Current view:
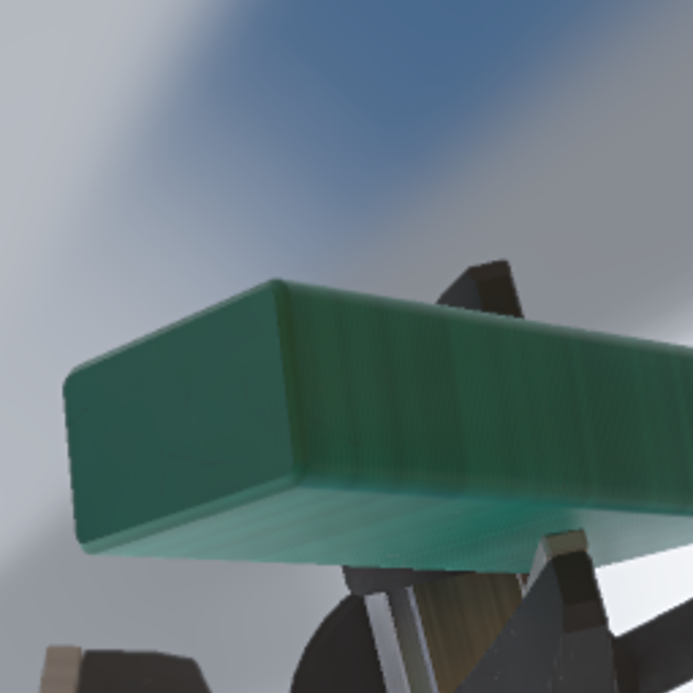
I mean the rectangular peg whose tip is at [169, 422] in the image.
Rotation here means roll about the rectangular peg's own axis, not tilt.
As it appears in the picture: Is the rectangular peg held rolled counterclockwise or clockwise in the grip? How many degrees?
8 deg clockwise
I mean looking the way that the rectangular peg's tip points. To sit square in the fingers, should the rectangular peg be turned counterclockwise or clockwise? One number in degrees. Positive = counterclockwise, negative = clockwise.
-8
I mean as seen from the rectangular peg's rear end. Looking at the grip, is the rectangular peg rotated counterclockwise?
Yes
